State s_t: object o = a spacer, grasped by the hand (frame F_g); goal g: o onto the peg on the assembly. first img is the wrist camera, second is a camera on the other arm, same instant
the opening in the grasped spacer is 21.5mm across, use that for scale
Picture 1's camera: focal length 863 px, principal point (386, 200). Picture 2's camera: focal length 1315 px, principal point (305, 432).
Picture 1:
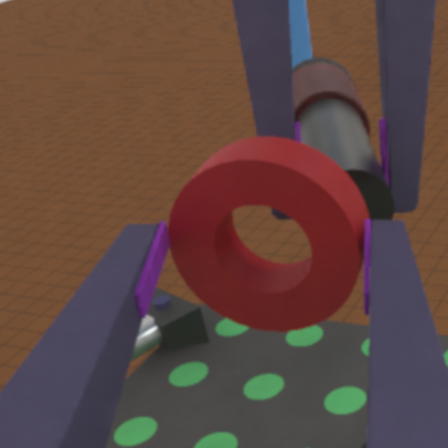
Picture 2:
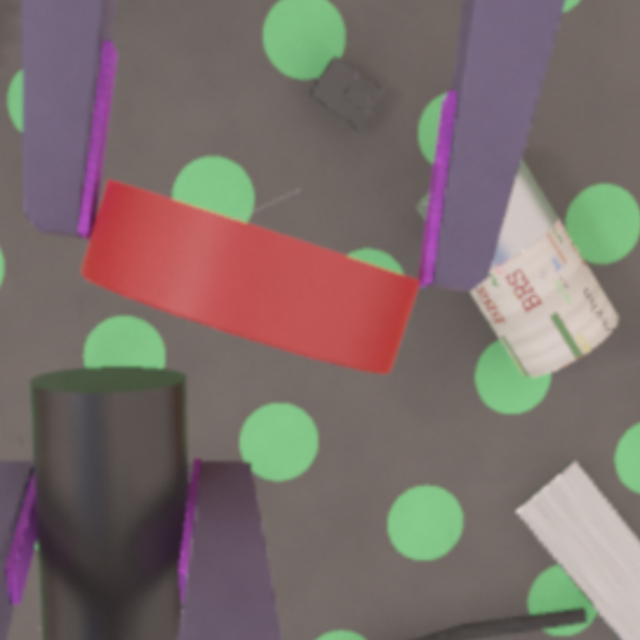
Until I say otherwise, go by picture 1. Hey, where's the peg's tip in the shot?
(351, 210)

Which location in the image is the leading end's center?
(278, 222)

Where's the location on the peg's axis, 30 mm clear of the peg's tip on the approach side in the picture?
(367, 268)

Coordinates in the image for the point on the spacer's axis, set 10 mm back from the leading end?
(265, 244)

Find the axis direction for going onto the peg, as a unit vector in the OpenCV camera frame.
[-0.15, -0.38, 0.91]

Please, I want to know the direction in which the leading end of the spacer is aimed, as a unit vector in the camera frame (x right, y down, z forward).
[0.17, -0.45, 0.88]

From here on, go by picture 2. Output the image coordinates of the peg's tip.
(108, 378)

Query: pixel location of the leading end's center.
(236, 323)

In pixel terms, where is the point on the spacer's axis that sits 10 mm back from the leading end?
(259, 249)

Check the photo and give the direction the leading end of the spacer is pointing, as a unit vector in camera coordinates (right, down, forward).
[-0.31, 0.94, 0.13]

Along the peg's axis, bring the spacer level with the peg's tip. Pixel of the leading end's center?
(237, 379)

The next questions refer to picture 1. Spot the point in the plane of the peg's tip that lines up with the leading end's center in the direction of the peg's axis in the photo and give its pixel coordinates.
(277, 209)

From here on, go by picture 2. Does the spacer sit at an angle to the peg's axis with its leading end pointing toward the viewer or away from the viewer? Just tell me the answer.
Toward

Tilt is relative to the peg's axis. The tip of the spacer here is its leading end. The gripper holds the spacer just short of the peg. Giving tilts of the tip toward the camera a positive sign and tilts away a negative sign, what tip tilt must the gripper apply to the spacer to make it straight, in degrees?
-3°

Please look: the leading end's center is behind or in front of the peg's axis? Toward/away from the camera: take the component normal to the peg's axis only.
In front

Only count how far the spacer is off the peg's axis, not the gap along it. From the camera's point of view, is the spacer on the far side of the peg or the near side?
The near side

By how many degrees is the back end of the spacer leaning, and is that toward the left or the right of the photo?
19°, toward the right.

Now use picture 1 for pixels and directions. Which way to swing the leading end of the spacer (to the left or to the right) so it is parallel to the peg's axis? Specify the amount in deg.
19 deg left
